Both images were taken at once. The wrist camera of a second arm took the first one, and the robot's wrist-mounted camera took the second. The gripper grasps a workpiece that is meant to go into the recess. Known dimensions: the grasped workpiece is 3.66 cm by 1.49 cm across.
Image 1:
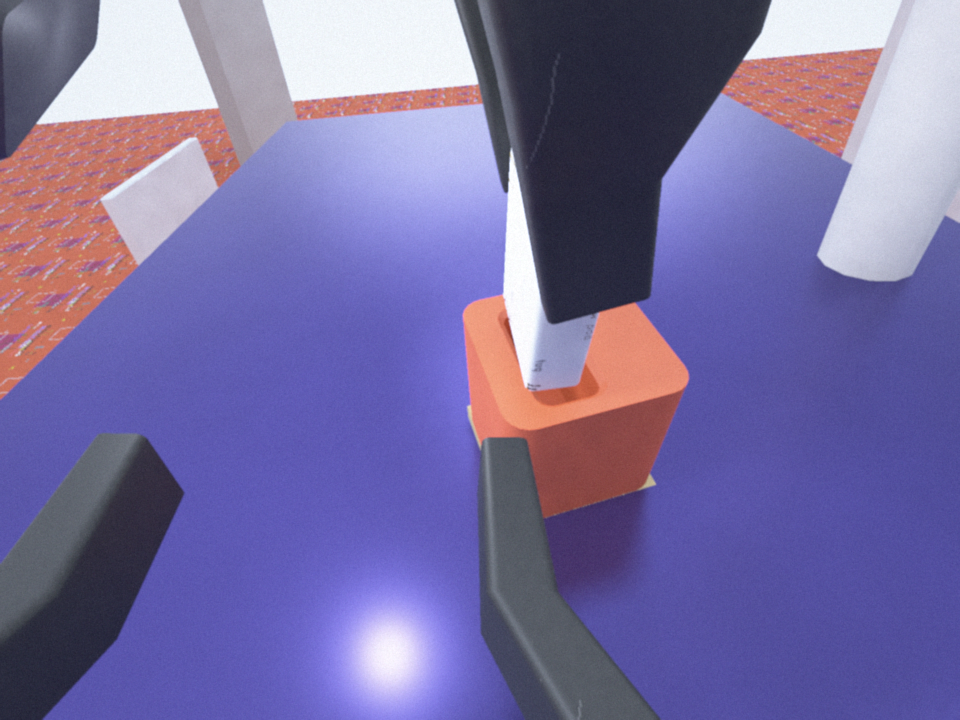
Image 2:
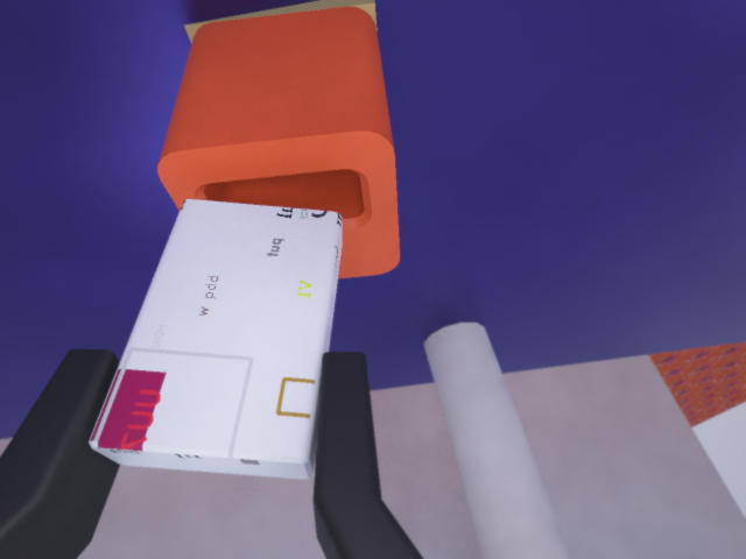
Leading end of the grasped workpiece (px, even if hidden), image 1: [538, 336]
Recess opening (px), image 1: [548, 348]
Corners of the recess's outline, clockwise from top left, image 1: [500, 313], [552, 302], [604, 388], [544, 404]
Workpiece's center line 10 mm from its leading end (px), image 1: [542, 313]
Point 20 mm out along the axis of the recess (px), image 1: [553, 297]
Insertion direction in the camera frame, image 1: [0.04, 0.68, 0.73]
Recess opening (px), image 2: [286, 207]
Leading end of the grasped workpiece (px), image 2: [266, 224]
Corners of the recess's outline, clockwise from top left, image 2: [198, 190], [359, 173], [365, 222], [223, 237]
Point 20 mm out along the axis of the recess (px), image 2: [283, 269]
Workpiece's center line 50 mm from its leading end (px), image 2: [214, 434]
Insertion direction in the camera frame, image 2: [-0.07, -0.82, 0.56]
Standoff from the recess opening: 10 mm
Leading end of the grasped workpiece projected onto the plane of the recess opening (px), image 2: [268, 195]
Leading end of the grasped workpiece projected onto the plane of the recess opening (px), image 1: [537, 359]
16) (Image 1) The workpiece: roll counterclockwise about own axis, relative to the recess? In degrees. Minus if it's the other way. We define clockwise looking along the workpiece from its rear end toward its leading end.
-7.9
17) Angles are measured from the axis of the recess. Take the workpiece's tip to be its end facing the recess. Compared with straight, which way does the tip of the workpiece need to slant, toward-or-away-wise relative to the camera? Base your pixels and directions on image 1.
Toward the camera
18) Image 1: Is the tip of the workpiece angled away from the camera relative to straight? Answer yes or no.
yes
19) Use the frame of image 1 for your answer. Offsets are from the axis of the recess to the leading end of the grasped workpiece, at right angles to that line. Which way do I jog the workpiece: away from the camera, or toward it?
away
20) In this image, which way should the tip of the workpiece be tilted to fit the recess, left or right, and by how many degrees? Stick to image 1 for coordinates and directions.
Right, 3.0 degrees
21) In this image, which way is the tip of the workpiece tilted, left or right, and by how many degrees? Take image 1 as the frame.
Left, 3.0 degrees
